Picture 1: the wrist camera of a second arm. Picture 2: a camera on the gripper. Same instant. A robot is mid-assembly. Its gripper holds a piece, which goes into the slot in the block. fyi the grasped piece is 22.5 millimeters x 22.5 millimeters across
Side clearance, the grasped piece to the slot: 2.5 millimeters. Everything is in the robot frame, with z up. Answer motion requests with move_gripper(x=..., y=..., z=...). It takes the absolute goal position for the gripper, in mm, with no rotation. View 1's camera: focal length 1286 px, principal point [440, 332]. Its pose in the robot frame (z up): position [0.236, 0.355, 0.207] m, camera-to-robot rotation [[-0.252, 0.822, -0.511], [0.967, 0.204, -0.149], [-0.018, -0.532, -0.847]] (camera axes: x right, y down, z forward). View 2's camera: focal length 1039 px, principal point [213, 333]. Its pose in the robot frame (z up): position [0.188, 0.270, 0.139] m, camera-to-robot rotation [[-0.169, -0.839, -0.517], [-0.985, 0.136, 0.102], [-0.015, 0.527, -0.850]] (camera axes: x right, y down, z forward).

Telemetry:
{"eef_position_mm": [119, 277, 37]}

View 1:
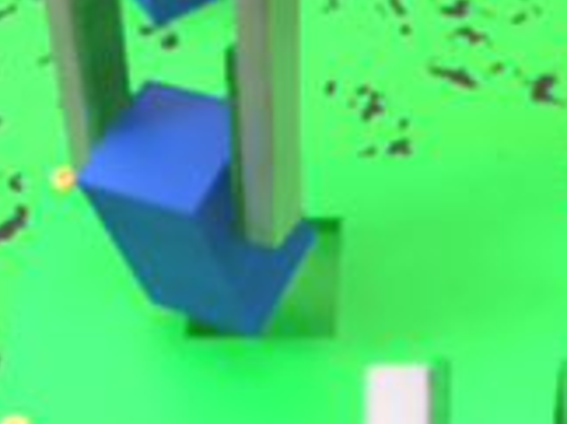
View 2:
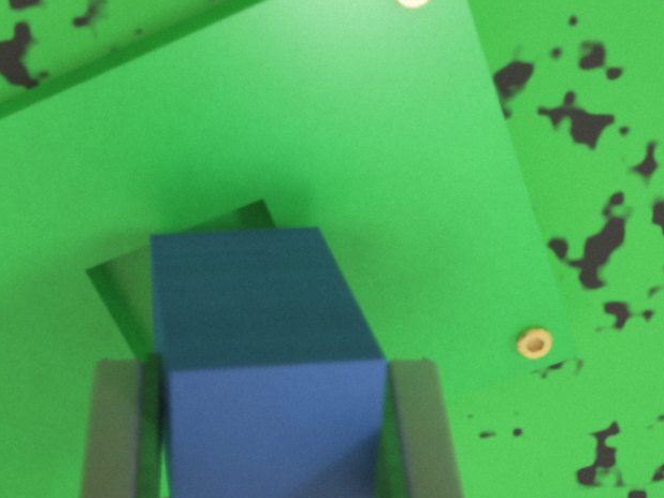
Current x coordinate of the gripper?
119 mm
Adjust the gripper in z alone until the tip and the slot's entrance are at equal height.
move_gripper(x=119, y=277, z=31)
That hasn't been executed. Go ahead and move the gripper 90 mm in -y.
move_gripper(x=119, y=187, z=37)
